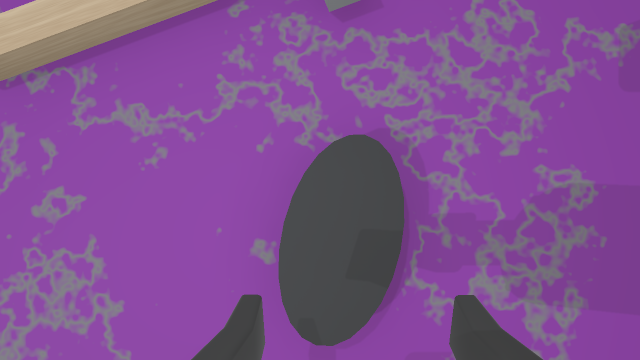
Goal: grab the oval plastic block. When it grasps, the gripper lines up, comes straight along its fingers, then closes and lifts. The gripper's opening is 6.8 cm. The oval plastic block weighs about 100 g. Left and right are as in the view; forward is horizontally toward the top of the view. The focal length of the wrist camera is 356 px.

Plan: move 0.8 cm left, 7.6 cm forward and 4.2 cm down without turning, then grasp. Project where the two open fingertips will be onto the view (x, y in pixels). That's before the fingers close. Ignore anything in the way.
(265, 143) and (400, 141)

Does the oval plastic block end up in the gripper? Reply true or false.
false

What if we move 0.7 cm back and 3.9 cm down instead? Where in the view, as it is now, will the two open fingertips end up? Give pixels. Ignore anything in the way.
(278, 315) and (424, 315)

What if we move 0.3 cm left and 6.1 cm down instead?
(278, 290) and (406, 290)

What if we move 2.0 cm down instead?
(273, 308) and (436, 308)

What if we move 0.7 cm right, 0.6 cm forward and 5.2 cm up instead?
(252, 353) and (564, 355)

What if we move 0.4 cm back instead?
(263, 331) and (452, 332)
